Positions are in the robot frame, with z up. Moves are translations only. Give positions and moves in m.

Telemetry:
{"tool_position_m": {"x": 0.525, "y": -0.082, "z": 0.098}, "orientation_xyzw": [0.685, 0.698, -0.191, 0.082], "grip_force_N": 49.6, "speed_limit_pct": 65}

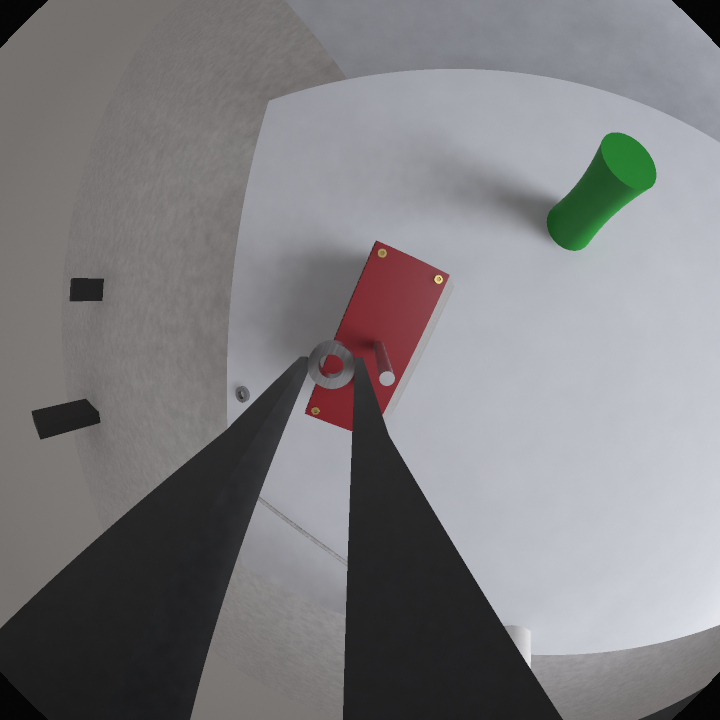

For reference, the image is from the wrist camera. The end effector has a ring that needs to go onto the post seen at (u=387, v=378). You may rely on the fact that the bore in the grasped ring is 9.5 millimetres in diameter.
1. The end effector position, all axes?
{"x": 0.525, "y": -0.082, "z": 0.098}
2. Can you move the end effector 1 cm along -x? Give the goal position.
{"x": 0.515, "y": -0.082, "z": 0.098}
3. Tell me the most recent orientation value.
[0.685, 0.698, -0.191, 0.082]
